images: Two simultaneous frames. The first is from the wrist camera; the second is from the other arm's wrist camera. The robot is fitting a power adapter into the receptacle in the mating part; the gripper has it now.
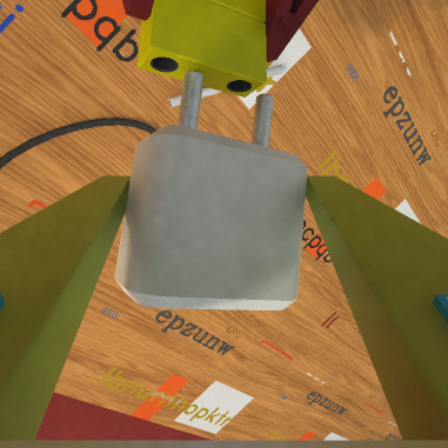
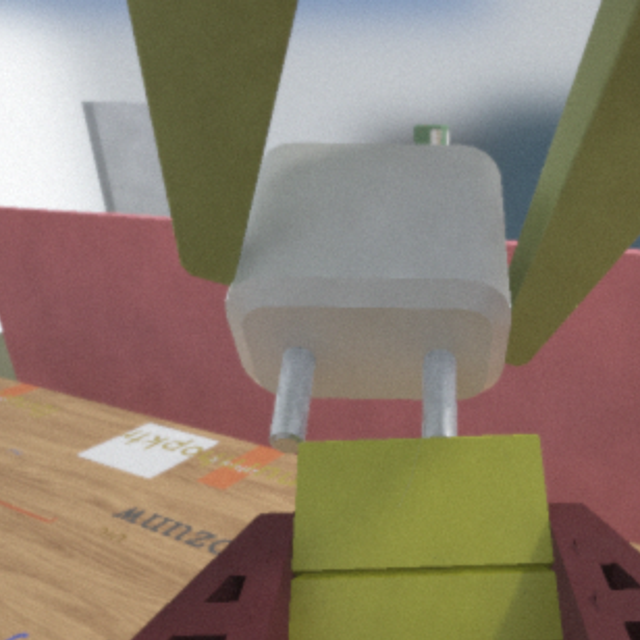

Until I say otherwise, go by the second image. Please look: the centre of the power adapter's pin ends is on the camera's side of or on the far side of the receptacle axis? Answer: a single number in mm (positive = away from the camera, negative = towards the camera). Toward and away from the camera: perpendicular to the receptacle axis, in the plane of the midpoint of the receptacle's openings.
-0.5
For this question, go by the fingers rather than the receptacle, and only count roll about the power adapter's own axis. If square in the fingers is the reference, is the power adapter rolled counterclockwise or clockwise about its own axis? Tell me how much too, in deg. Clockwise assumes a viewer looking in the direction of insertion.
clockwise, 26.6°
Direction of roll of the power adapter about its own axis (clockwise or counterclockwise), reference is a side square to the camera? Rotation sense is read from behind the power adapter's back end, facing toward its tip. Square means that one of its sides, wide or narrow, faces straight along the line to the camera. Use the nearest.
clockwise
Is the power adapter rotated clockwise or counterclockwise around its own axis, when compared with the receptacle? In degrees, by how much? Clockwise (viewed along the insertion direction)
counterclockwise, 1.3°
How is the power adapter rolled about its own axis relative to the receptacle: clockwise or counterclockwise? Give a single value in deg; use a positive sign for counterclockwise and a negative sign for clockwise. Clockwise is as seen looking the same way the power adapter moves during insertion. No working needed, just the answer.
1.3
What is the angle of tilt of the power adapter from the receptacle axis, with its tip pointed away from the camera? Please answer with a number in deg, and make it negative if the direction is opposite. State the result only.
-7.6
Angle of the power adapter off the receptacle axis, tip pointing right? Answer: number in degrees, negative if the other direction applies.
-2.8
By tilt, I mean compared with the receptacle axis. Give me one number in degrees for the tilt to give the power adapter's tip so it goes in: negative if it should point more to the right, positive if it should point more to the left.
-2.8°
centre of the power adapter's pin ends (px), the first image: [231, 85]
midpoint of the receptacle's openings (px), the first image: [203, 76]
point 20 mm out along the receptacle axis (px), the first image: [201, 159]
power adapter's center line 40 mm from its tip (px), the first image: [210, 258]
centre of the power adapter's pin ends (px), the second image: [363, 447]
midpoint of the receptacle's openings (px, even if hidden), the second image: [419, 454]
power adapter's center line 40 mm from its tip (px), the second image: [378, 237]
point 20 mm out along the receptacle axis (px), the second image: [414, 324]
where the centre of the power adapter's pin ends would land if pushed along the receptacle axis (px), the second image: [363, 453]
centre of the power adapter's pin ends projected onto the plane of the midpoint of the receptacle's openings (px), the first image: [231, 82]
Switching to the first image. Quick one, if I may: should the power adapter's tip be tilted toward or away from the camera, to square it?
Away
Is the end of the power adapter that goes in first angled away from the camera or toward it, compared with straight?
toward
